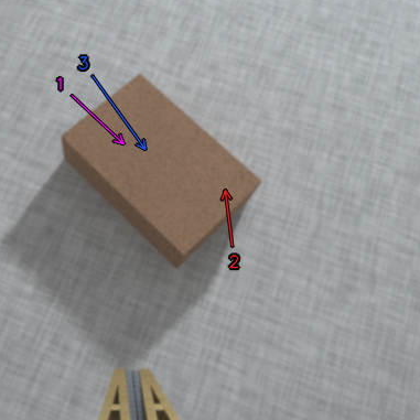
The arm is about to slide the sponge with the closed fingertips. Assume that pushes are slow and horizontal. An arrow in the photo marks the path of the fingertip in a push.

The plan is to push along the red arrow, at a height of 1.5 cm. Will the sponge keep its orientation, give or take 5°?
No.
